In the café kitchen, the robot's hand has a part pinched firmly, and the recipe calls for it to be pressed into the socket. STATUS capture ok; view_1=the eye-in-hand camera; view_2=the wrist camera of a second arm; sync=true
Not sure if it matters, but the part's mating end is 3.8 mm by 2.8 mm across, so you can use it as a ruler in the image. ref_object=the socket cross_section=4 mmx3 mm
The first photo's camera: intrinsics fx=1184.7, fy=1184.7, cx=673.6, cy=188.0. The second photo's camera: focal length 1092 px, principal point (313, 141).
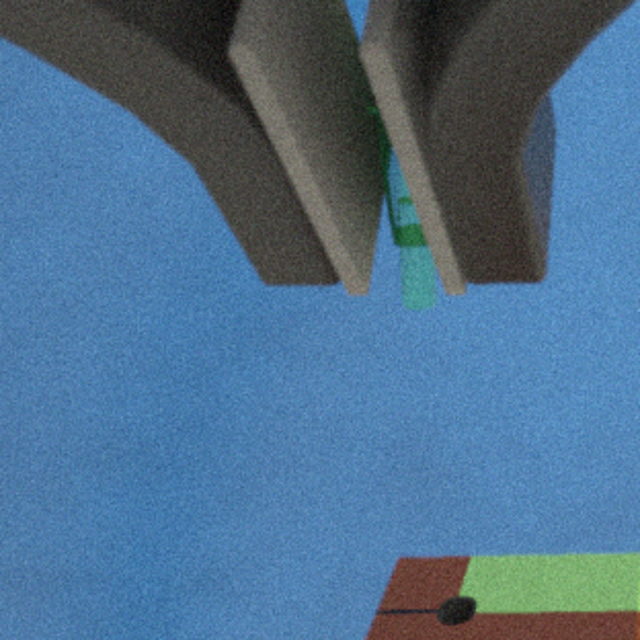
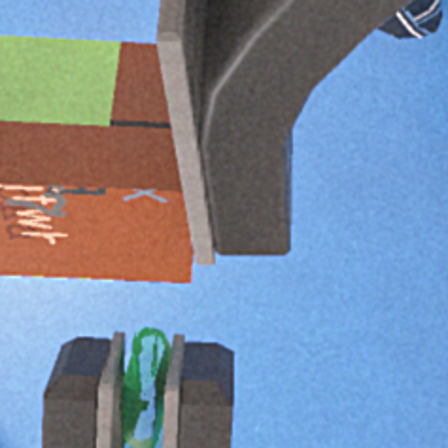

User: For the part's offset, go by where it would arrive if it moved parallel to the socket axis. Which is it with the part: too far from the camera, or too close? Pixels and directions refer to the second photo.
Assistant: Too far from the camera, 0.9 mm.
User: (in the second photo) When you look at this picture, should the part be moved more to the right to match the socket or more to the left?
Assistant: left
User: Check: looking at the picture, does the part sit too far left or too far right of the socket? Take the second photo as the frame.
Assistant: Too far right
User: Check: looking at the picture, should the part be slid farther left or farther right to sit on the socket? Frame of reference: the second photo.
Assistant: Farther left
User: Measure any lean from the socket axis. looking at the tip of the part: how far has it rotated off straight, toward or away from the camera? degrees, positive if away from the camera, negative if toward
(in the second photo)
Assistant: -4°
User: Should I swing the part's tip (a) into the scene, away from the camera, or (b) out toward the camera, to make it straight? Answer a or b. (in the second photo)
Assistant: a
